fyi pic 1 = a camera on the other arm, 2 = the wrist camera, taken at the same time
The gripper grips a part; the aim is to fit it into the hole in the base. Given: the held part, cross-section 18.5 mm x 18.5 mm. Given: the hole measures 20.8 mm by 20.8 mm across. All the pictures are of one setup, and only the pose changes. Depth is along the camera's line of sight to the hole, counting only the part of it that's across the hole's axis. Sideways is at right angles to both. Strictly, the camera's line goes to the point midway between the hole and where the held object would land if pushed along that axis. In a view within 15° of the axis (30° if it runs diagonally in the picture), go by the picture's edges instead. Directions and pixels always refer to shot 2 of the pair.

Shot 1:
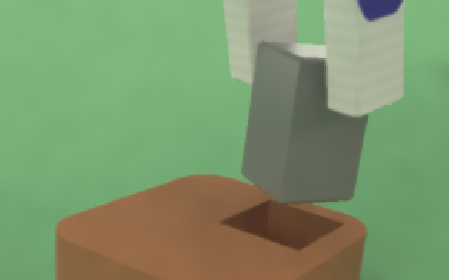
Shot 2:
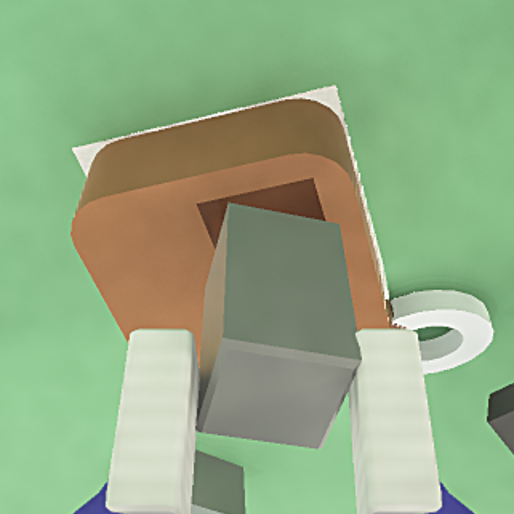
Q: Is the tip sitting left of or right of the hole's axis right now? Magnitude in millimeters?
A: 0.1 mm right
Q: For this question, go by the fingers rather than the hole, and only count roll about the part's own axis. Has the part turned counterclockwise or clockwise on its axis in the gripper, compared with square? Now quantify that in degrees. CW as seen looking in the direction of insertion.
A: 14 degrees clockwise
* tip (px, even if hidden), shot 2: [270, 253]
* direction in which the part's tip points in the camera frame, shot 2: [-0.03, -0.54, 0.84]

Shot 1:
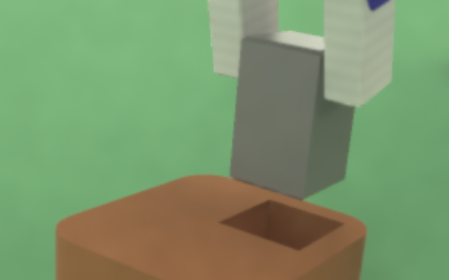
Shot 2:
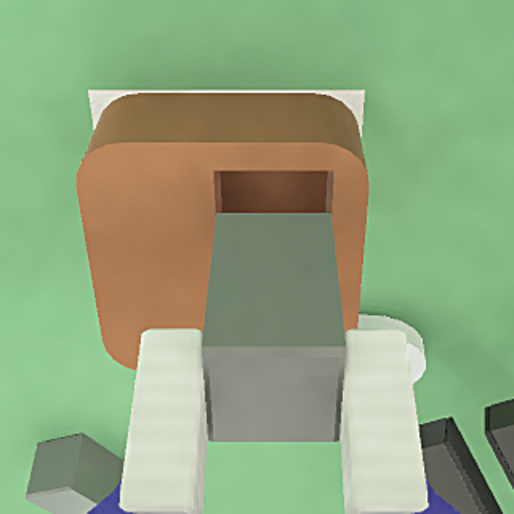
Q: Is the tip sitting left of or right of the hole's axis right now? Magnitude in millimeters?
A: 0.0 mm
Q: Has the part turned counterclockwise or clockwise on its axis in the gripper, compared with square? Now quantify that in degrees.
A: 0 degrees
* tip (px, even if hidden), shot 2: [273, 254]
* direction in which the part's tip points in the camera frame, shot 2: [0.00, -0.53, 0.85]

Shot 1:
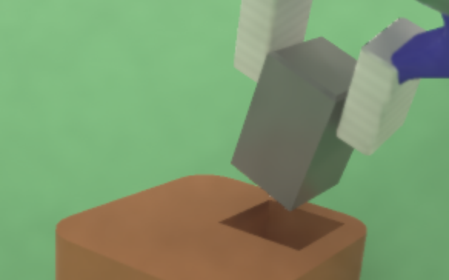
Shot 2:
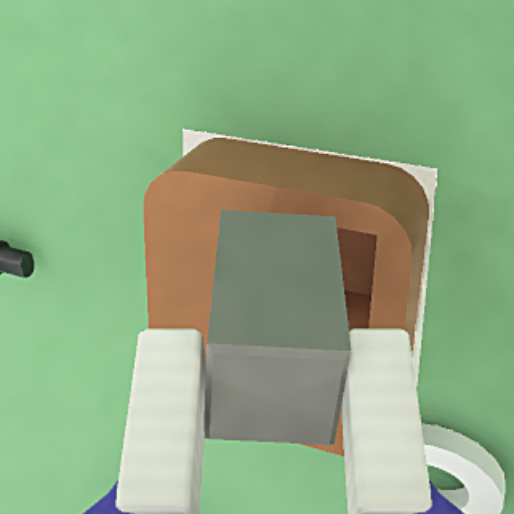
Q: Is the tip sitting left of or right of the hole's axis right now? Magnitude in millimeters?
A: 8.0 mm left
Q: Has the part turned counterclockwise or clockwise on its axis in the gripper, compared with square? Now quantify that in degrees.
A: 4 degrees clockwise
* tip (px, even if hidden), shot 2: [274, 254]
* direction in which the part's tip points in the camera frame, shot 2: [0.00, -0.53, 0.85]

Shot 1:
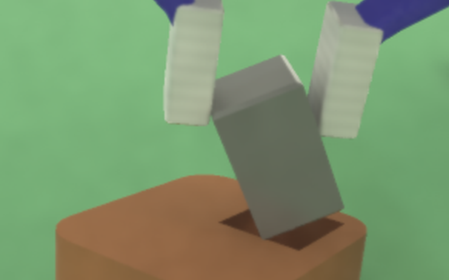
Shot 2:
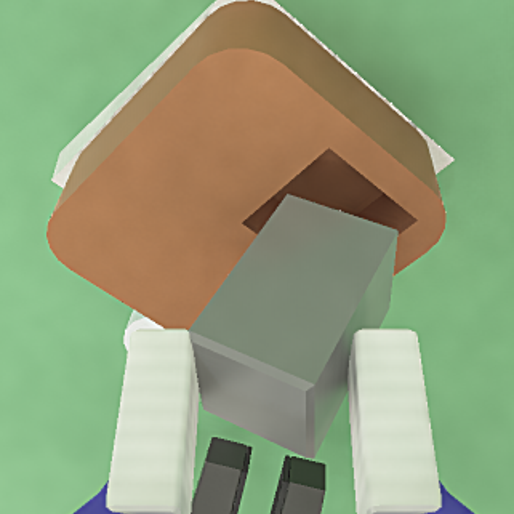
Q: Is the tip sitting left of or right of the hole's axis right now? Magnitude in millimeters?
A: 1.8 mm right
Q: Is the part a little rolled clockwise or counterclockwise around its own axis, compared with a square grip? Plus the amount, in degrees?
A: 2 degrees counterclockwise
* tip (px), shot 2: [341, 248]
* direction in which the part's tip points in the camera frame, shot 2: [0.46, -0.60, 0.66]

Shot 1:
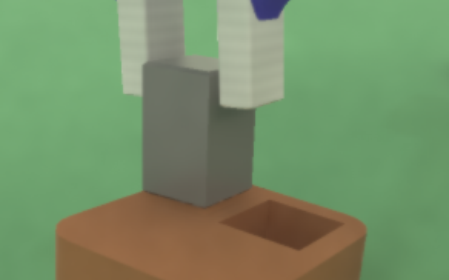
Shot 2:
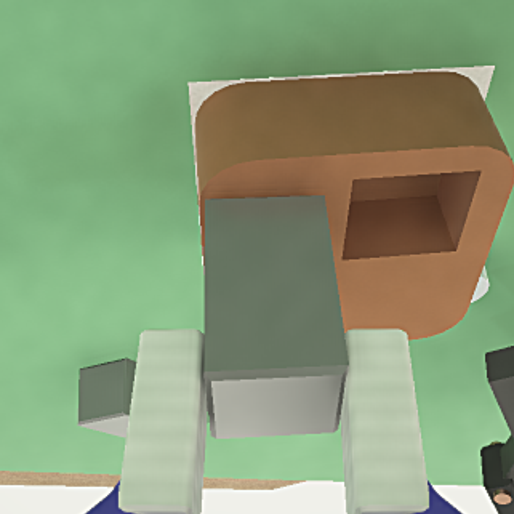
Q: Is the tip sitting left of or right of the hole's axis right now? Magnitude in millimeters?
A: 23.7 mm left
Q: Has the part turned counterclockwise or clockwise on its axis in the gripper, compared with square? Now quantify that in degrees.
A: 1 degree clockwise
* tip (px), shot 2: [264, 231]
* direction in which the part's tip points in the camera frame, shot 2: [-0.06, -0.72, 0.70]

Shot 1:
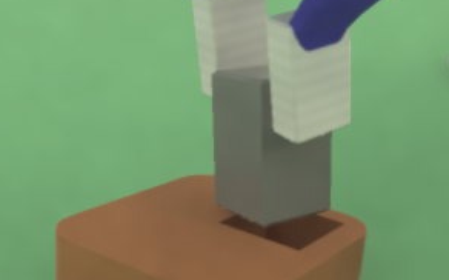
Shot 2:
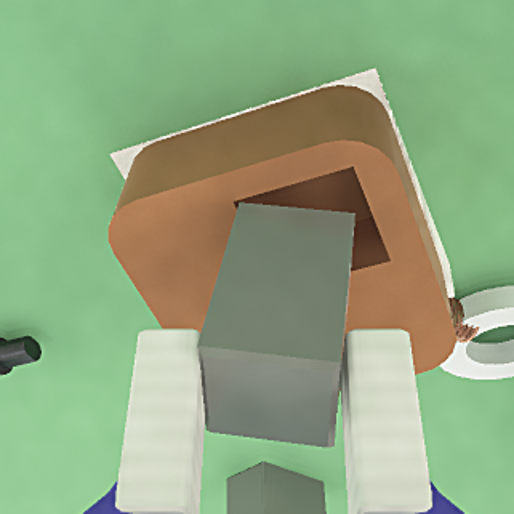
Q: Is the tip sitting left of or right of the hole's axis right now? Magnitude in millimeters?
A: 2.8 mm left
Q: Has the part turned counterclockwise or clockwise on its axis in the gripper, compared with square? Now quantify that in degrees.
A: 0 degrees
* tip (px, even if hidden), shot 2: [296, 246]
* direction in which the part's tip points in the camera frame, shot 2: [0.15, -0.60, 0.79]
